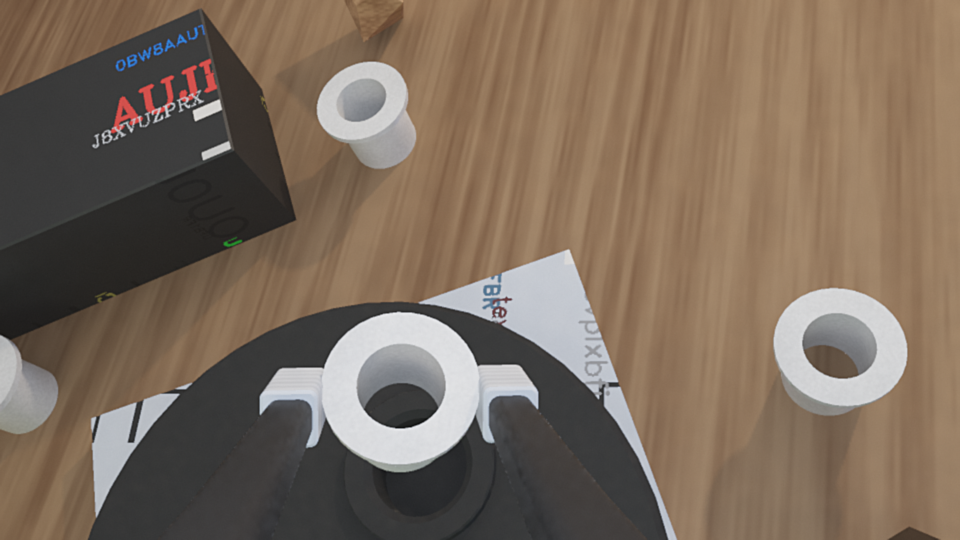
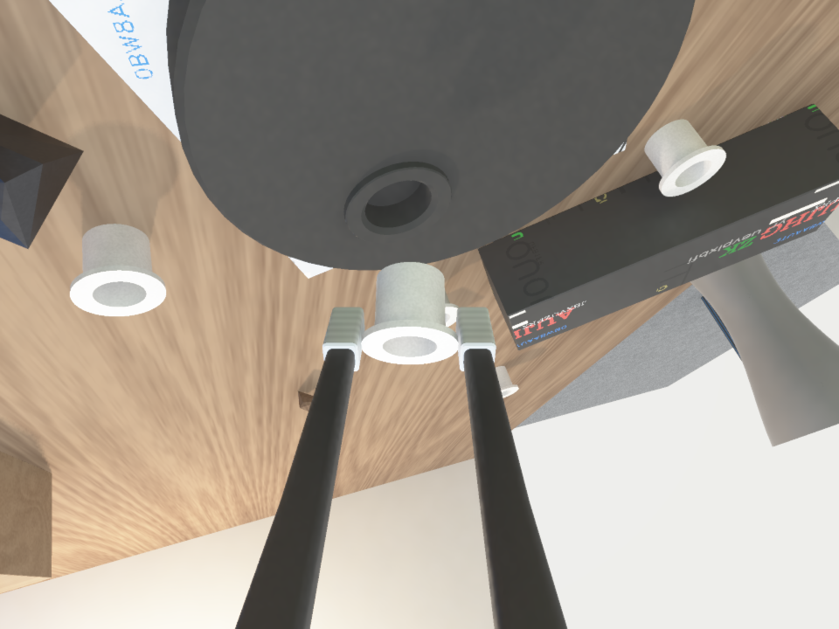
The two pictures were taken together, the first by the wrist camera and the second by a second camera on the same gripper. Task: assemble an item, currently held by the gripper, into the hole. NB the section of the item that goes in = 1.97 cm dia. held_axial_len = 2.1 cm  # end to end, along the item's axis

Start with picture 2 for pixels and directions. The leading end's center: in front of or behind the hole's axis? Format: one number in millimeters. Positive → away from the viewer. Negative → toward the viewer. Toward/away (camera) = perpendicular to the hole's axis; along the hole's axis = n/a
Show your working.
Picture 2: leading end at [410, 280], hole at [400, 209]
Picture 1: leading end at [401, 420], hole at [416, 464]
Let g be the gap along the axis, d the offset away from picture 2's camera, and s the offset to the right in picture 2
s ≈ -4.4 mm
In picture 2 it looks 19.9 mm out along the axis: 0.8 g + 0.6 d + 0.01 s = 19.9
In picture 1 it looks -5.0 mm across the axis (down is positive): -0.67 d + 0.74 s = -5.0
Solving: g = 23.0 mm, d = 2.6 mm
Final answer: 2.6

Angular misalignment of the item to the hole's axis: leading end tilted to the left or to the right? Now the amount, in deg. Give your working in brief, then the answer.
Leading end at [410, 280]
20 mm back along its center line: [409, 343]
If it were straight, that would be at [432, 340]
The difference has a component of 22.0 px to the left
At about 3.65 px/mm, that's 22.0 / 3.65 = 6.0 mm
Its rear end leans asin(6.0 / 20) = 17° that way, so its leading end points to the right
Final answer: 17° right
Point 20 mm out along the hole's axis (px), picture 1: [386, 443]
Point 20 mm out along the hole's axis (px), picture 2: [420, 262]
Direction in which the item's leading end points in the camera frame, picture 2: [0.00, -0.90, 0.44]
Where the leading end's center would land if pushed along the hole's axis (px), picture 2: [388, 219]
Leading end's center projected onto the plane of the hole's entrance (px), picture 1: [434, 447]
